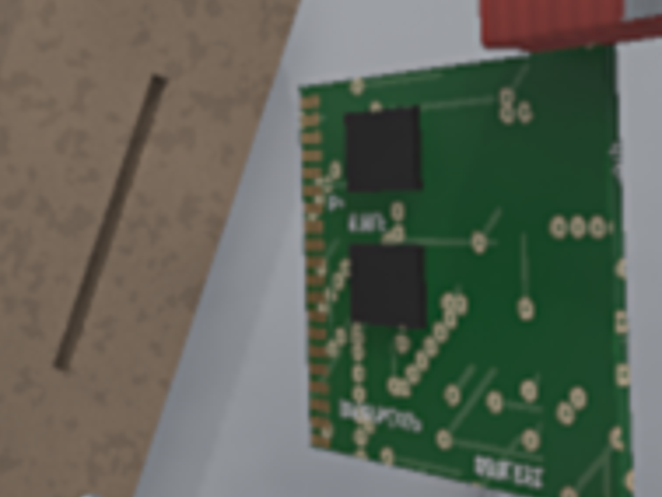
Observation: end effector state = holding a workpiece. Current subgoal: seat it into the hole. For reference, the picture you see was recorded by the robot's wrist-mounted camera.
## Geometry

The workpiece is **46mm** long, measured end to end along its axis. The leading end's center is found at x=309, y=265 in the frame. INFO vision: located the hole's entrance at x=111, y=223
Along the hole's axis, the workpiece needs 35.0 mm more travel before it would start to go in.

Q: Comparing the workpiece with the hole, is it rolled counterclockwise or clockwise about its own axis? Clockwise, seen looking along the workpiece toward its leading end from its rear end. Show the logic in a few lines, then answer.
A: Across its leading end, its midline runs from x=303, y=88 to x=315, y=445
Matched to the hole, that would run from x=357, y=98 to x=259, y=437
So it's rolled about 20° counterclockwise
Answer: Counterclockwise
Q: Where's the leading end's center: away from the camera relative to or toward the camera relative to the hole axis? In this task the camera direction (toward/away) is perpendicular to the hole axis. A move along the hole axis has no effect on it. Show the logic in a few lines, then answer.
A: Leading end at x=309, y=265, hole at x=111, y=223
Gap along the axis ≈ 35.0 mm
Pushed straight in, it lands at x=165, y=241
Its miss has a component of 56.5 px away from the camera
Scale that way ≈ 6.81 px/mm
Offset = 56.5 / 6.81 = 8.3 mm
Answer: Away
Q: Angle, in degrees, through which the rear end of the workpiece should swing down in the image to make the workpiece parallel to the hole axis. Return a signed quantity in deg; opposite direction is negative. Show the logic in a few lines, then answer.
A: Leading end at x=309, y=265
30 mm back along its center line: x=492, y=274
If it were straight, that would be at x=484, y=296
The difference has a component of 22.9 px up in the image
At about 10.45 px/mm, that's 22.9 / 10.45 = 2.2 mm
Its rear end leans asin(2.2 / 30) = 4° that way, so its leading end points down in the image
Answer: +4
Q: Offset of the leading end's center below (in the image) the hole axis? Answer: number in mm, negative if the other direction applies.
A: +1.1
